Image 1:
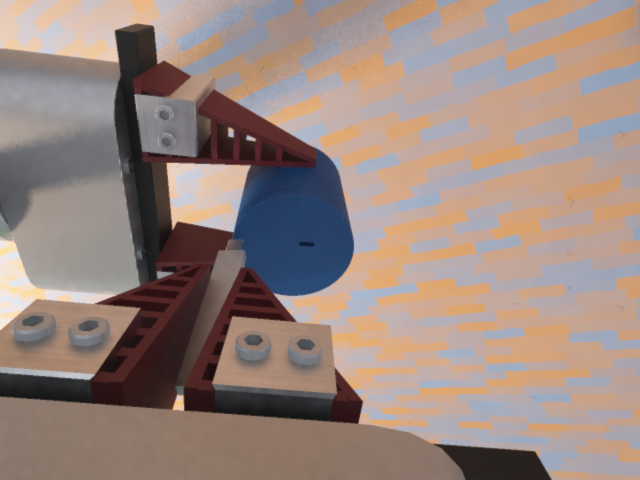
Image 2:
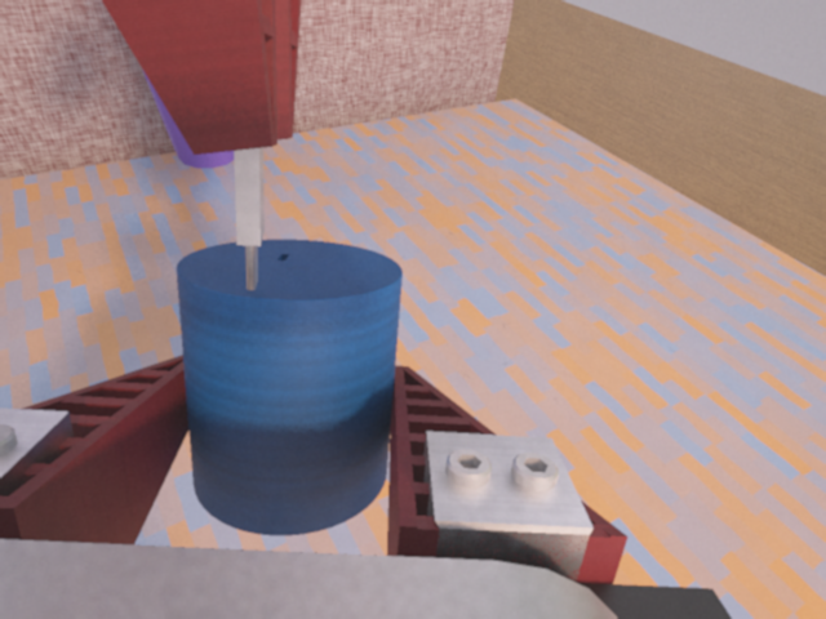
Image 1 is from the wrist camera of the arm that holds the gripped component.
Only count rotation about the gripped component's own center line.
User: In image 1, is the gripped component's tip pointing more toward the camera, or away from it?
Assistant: away
